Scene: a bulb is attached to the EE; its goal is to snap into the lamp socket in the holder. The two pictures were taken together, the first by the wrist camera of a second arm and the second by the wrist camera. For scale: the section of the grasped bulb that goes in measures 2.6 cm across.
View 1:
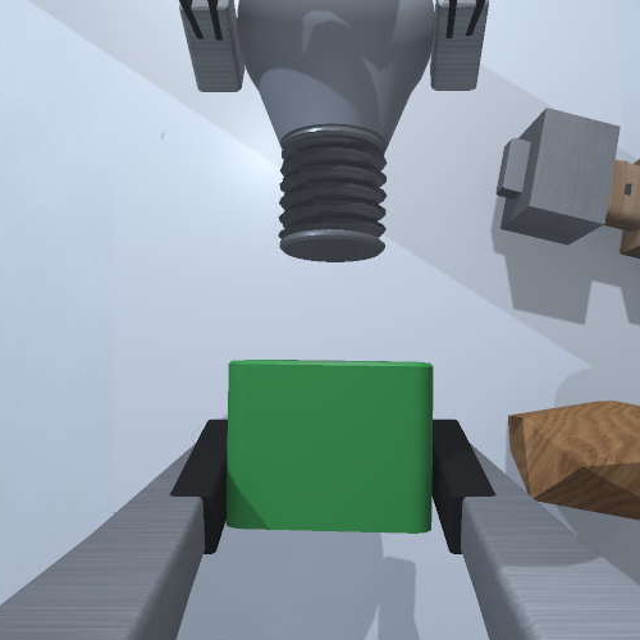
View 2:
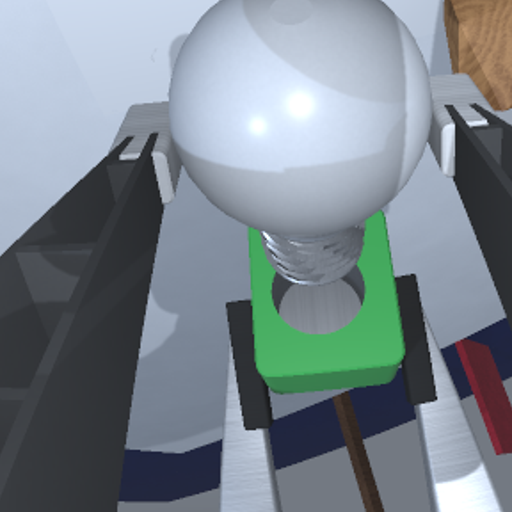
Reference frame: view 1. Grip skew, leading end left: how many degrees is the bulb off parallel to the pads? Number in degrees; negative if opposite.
0
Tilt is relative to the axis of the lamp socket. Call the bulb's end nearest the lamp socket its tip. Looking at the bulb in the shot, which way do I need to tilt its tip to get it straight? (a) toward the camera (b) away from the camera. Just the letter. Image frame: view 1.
b
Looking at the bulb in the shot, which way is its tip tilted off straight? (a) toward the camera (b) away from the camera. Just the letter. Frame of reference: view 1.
a
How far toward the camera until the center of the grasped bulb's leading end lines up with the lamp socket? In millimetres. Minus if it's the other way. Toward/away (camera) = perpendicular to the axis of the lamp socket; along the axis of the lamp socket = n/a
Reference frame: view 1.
4
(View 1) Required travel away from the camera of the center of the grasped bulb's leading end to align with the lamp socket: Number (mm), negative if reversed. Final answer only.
-4
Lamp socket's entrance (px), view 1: (328, 361)
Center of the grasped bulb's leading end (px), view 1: (331, 251)
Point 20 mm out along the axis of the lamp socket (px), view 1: (330, 274)
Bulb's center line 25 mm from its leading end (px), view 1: (333, 149)
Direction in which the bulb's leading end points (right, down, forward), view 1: [-0.02, 0.99, -0.11]
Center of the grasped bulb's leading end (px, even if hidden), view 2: (313, 242)
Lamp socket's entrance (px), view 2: (318, 289)
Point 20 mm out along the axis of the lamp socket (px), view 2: (315, 266)
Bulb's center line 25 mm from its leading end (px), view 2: (308, 191)
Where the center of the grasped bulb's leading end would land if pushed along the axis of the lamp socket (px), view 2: (317, 275)
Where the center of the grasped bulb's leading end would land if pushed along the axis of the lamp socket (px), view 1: (330, 360)
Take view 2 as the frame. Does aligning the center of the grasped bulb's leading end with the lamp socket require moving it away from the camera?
No
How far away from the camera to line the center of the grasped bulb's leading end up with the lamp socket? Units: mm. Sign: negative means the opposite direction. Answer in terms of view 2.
-4
